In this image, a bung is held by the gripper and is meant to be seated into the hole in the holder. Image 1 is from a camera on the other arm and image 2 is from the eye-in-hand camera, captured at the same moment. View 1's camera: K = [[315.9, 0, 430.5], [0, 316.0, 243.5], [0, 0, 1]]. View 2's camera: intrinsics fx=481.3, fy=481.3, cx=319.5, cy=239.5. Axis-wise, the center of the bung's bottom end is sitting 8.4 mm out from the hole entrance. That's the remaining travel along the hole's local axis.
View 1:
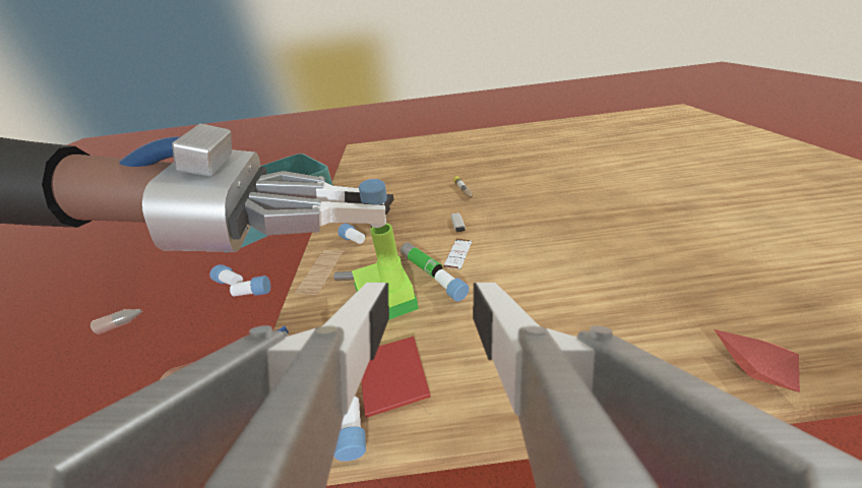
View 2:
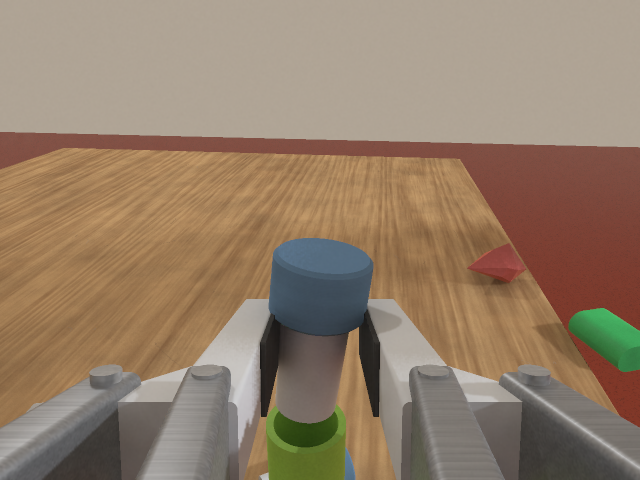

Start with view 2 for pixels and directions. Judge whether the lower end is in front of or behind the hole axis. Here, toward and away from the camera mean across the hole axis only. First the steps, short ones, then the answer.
View 2: lower end at [305, 402], hole at [306, 422]
View 1: lower end at [378, 222], hole at [381, 229]
Let g be the gap along the axis, d the offset away from view 2's camera, and s the offset to the right in view 2
s ≈ -0.1 mm
In view 2 it looks 5.1 mm out along the axis: 0.73 g + 0.69 d = 5.1
In view 1 it looks -1.4 mm across the axis (right is positive): 1.0 d = -1.4
Solving: g = 8.3 mm, d = -1.4 mm
Final answer: In front

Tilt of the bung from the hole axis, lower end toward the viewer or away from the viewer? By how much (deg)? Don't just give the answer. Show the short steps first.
If it were straight, the bung would be seen about 49° from end-on
It's seen about 51° from end-on
Its back end leans 51 - 49 = 2° away from the viewer, so its lower end points toward the viewer
Final answer: 2° toward

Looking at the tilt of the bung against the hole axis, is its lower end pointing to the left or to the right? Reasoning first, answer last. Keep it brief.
Lower end at [305, 402]
30 mm back along its center line: [317, 304]
If it were straight, that would be at [304, 306]
The difference has a component of 13.7 px to the right
At about 4.0 px/mm, that's 13.7 / 4.0 = 3.4 mm
Its back end leans asin(3.4 / 30) = 7° that way, so its lower end points to the left
Final answer: Left
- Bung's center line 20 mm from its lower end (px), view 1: [375, 206]
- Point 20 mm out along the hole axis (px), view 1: [377, 212]
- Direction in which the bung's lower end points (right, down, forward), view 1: [0.02, 0.74, 0.67]
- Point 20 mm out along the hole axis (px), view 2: [305, 363]
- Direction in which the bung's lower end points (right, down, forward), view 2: [-0.11, 0.93, 0.34]
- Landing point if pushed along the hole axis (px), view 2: [305, 425]
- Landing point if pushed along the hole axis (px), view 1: [379, 229]

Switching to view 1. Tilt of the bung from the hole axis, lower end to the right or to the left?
Left

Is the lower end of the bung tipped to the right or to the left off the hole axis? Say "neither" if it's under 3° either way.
neither

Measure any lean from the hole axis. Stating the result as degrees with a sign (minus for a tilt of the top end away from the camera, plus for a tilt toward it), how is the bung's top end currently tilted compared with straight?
+7°
